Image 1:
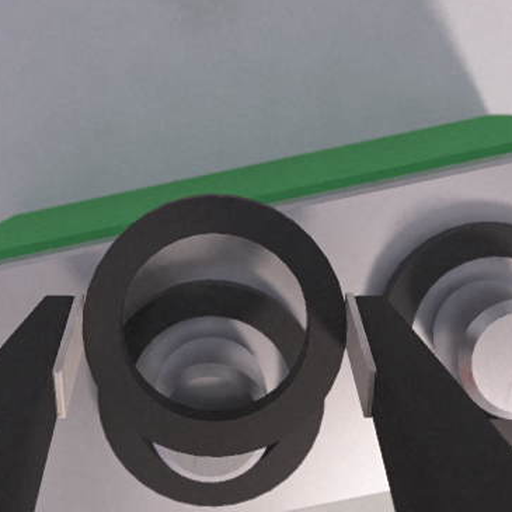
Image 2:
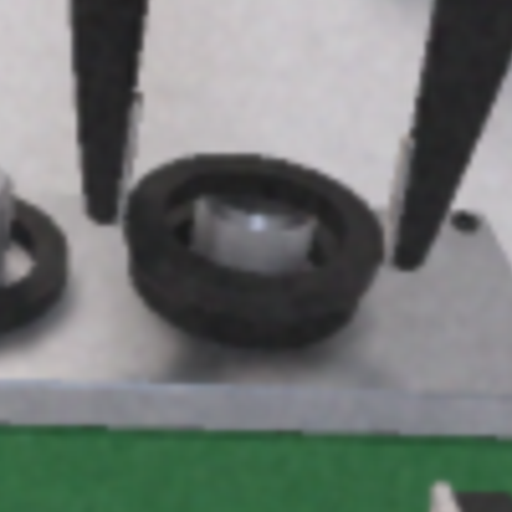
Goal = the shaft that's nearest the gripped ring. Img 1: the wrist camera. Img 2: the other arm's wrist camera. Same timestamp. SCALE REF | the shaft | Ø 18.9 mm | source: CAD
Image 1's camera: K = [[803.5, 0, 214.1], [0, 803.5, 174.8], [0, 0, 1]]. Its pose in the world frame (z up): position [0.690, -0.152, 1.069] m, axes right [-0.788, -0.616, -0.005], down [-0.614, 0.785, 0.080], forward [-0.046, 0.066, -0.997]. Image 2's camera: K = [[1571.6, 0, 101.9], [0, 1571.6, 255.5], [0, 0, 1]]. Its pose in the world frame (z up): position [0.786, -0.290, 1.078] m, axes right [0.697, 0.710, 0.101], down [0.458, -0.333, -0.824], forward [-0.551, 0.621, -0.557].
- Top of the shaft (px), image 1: (210, 427)
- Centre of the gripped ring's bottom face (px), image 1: (214, 320)
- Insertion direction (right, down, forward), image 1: [0.00, -0.08, 1.00]
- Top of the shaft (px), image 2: (259, 190)
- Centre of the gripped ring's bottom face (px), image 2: (251, 244)
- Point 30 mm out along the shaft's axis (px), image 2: (291, 18)
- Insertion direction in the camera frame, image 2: [-0.10, 0.82, 0.56]
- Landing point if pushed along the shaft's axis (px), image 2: (250, 246)
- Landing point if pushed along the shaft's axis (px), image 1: (214, 320)
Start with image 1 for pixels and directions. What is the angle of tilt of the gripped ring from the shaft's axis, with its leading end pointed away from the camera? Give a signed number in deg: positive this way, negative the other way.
0
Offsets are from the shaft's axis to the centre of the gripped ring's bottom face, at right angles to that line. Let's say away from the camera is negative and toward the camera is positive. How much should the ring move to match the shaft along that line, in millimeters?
-17 mm
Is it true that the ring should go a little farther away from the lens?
Yes
